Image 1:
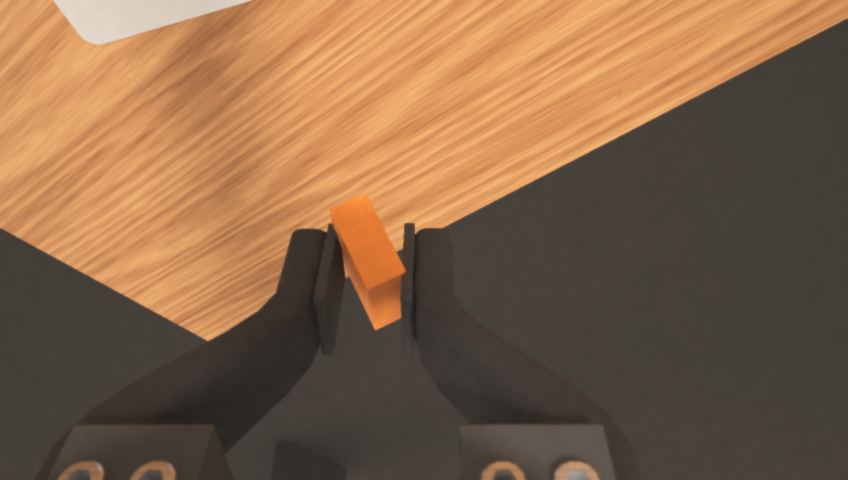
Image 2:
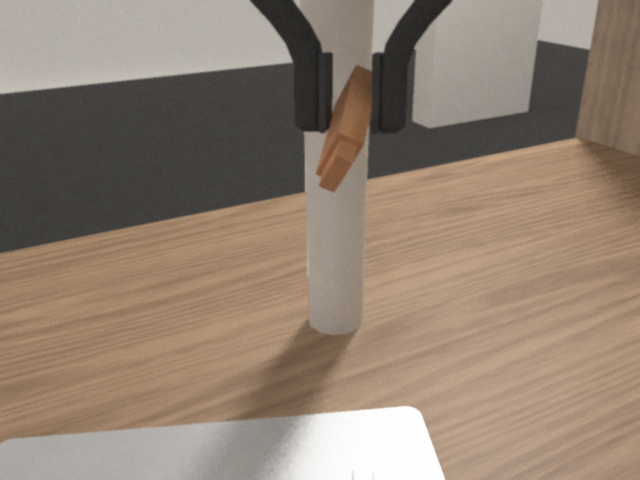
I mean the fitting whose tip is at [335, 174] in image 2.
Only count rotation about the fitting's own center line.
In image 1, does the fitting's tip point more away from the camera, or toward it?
Away

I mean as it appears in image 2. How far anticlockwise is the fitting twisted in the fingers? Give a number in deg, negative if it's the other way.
-26
